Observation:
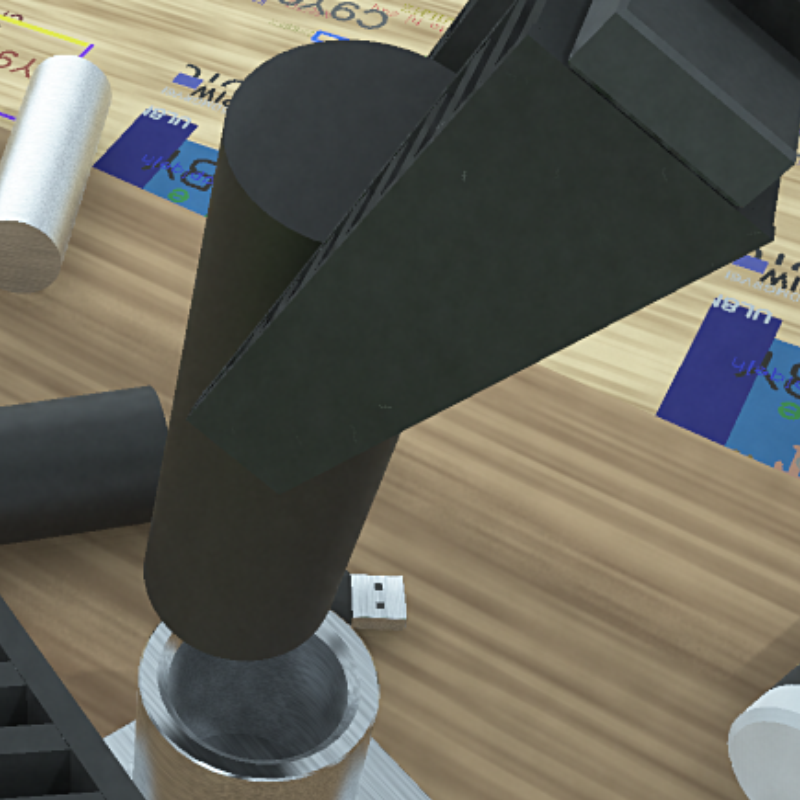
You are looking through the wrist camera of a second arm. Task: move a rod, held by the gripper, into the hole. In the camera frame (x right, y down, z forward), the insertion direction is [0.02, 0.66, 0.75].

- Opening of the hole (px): (258, 678)
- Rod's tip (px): (238, 574)
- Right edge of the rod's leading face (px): (333, 591)
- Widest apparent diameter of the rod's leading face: 192 px
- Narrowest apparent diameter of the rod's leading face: 165 px
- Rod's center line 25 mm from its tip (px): (261, 496)
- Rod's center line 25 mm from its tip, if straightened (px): (251, 471)
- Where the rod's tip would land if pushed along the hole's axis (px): (225, 681)
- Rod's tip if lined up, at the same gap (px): (274, 570)

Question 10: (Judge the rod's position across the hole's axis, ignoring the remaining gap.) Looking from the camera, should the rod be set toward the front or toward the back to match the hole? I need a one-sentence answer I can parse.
It should be set toward the back.

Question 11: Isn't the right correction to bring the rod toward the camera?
No

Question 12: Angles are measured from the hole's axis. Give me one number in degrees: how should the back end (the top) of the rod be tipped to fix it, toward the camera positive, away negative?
-11°

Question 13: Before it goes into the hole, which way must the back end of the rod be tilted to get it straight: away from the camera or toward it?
The back end must be tilted 11° away from the camera.

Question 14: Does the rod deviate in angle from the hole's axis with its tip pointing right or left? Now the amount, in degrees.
Left, 5°
